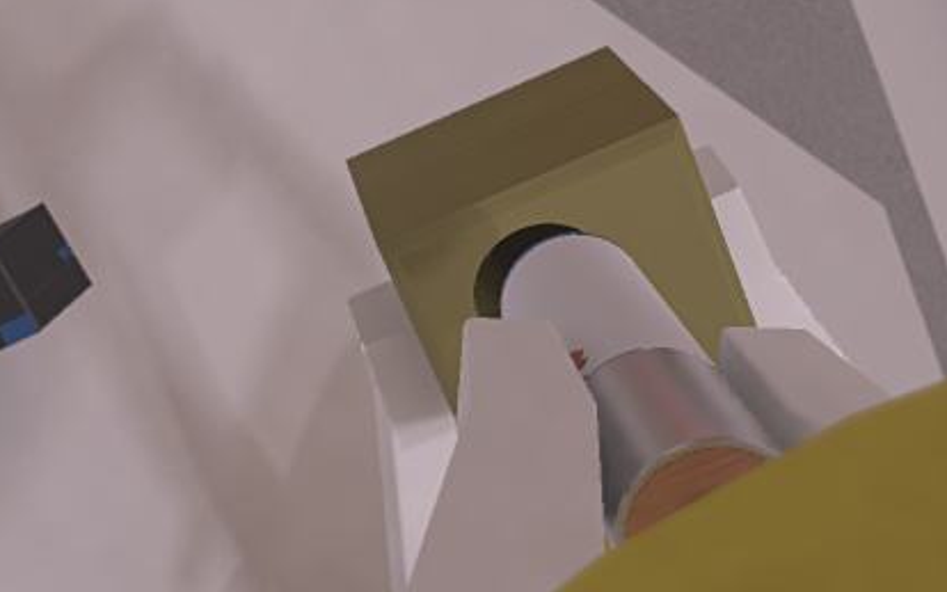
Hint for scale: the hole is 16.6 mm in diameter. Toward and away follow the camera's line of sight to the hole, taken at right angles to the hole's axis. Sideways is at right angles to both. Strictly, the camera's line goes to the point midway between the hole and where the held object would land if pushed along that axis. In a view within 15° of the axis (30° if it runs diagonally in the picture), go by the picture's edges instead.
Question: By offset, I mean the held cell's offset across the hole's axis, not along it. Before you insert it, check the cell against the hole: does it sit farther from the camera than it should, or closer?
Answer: Closer
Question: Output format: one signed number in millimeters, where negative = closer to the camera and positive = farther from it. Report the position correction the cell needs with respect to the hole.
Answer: 11.4
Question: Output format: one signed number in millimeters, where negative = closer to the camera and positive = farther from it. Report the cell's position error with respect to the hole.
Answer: -11.4
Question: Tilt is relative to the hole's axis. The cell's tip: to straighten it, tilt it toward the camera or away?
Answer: Toward, by 5°.
